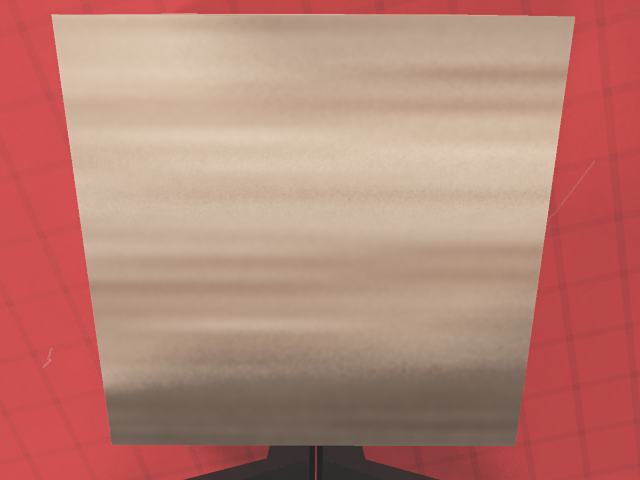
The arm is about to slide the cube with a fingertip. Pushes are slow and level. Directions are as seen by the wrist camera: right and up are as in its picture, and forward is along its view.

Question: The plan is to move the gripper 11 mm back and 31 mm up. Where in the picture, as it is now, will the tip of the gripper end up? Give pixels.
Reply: (318, 248)

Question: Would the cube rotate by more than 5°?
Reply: No.
